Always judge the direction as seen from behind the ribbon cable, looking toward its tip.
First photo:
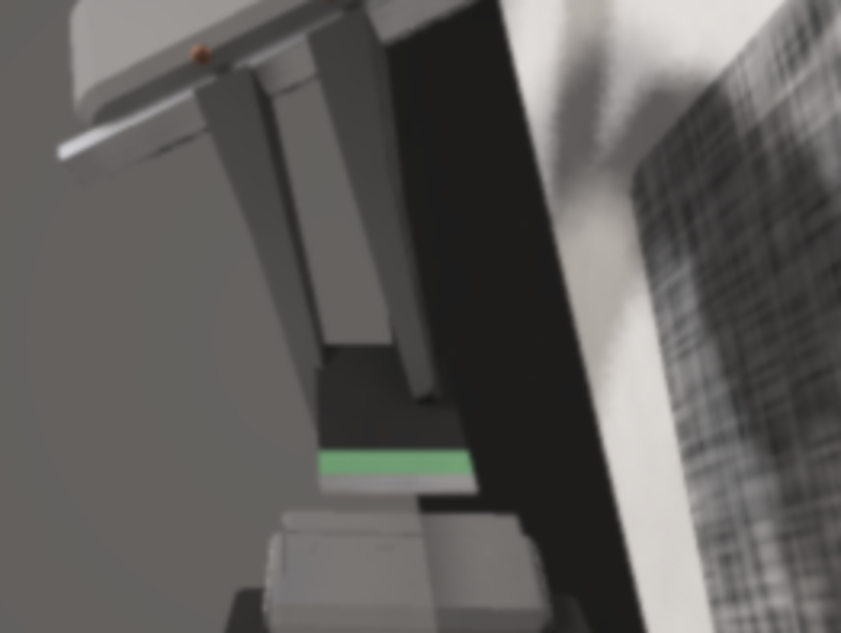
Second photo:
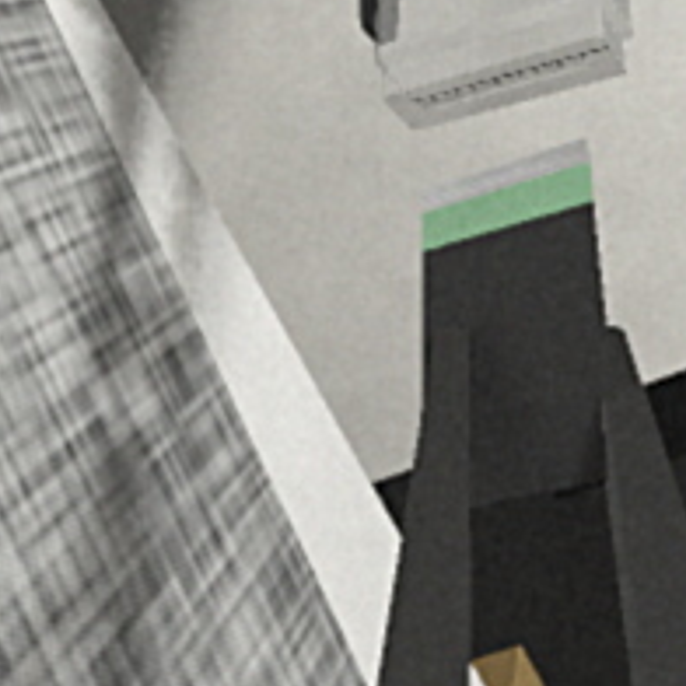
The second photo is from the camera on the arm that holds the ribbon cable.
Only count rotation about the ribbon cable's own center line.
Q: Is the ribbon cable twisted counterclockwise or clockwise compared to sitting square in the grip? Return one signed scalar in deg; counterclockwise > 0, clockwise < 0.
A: 27

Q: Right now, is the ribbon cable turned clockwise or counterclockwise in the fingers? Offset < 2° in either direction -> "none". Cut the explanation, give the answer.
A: counterclockwise
